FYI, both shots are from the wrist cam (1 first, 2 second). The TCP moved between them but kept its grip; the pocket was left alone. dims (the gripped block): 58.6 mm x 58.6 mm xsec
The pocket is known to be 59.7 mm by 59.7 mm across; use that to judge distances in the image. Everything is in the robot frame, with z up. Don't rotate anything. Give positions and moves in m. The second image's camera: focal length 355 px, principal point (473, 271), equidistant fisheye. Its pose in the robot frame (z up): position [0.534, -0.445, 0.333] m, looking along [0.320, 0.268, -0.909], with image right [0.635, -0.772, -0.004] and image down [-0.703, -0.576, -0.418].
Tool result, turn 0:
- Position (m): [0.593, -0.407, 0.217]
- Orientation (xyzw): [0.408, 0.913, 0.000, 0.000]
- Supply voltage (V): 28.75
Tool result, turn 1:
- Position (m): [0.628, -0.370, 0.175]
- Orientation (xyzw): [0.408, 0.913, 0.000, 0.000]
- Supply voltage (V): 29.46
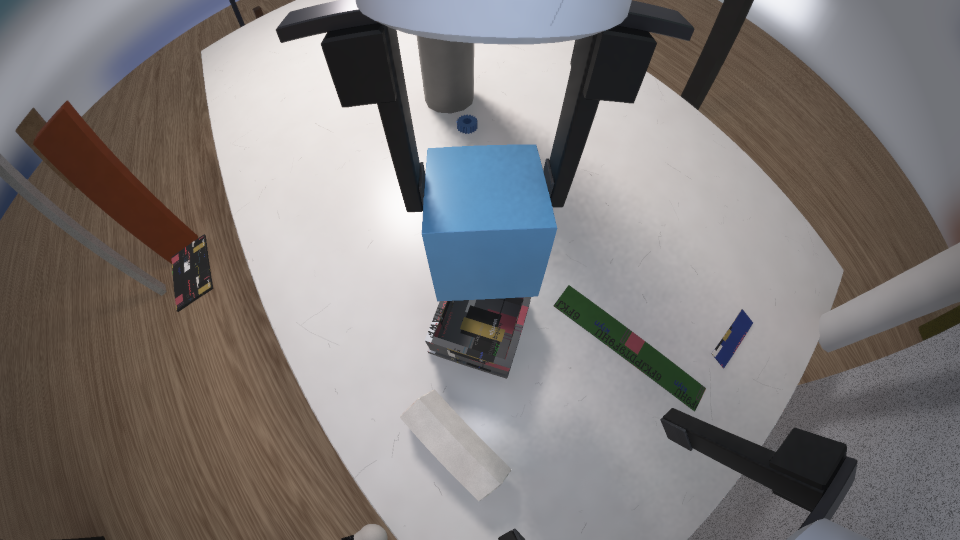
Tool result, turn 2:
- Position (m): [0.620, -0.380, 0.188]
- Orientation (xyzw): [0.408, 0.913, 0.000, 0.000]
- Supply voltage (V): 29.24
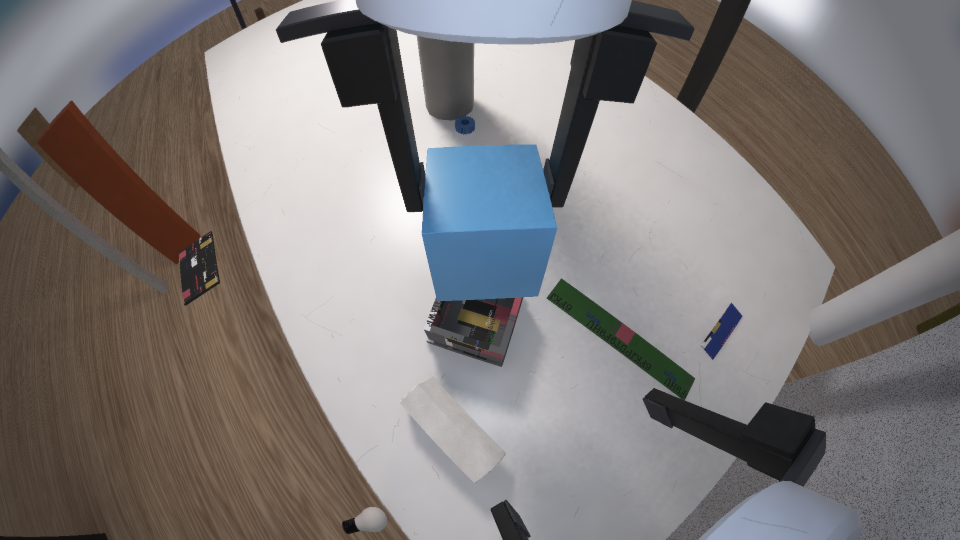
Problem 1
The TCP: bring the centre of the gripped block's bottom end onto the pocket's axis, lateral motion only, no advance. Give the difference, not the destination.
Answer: [-0.002, 0.005, 0.000]
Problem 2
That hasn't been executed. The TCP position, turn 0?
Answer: [0.593, -0.407, 0.217]
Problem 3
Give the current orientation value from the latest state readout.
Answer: [0.408, 0.913, 0.000, 0.000]
